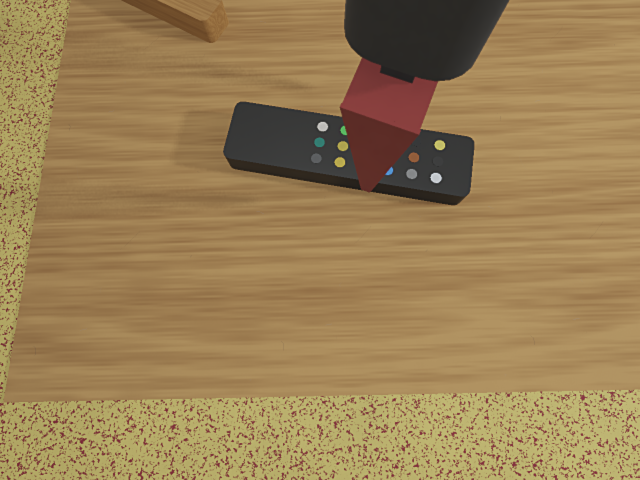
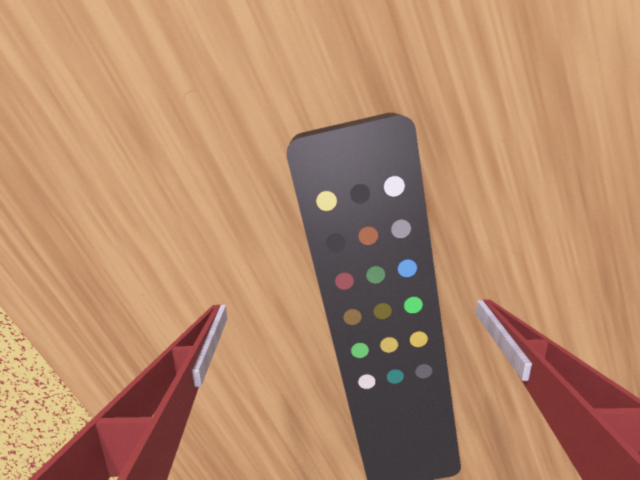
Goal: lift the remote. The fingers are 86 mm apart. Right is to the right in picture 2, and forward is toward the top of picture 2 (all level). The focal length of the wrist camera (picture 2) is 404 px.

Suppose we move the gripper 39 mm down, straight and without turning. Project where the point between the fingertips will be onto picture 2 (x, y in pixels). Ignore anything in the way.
(344, 263)

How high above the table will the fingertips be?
-6 mm

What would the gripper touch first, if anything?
The table

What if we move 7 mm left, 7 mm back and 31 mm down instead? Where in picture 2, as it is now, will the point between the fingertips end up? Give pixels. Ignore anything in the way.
(327, 286)

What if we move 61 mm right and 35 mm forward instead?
(547, 213)
